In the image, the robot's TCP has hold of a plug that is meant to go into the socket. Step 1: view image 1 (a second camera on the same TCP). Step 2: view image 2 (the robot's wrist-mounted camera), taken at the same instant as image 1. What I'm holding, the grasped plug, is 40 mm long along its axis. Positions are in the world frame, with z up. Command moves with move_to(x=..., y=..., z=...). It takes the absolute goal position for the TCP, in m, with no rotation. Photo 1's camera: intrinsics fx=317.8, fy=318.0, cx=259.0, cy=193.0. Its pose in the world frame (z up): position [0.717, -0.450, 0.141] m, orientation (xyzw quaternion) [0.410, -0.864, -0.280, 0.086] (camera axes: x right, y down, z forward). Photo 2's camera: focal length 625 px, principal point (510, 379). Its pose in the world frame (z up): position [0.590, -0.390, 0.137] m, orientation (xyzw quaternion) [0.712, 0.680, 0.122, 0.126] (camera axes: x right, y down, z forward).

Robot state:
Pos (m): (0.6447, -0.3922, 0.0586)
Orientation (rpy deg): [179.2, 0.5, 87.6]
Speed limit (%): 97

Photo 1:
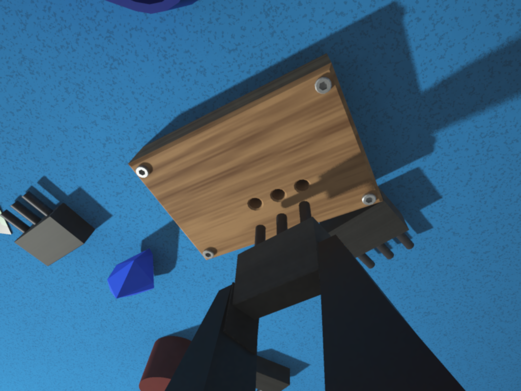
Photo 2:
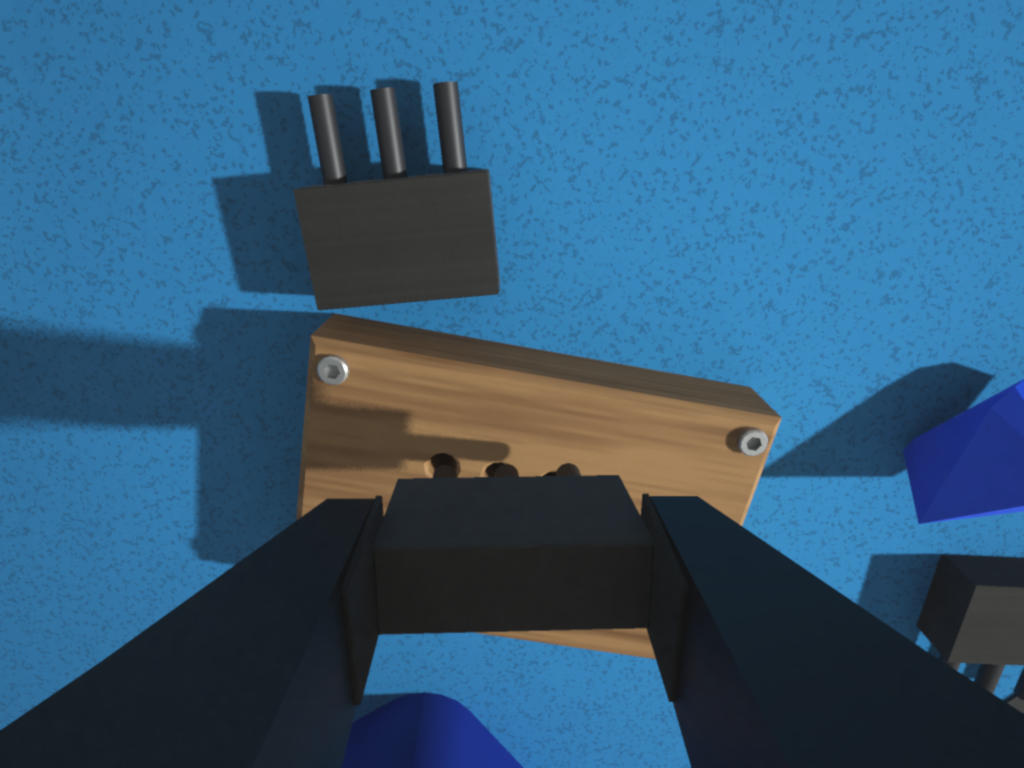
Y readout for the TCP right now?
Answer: -0.3922
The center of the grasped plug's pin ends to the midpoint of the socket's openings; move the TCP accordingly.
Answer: move_to(x=0.6500, y=-0.3942, z=0.0494)
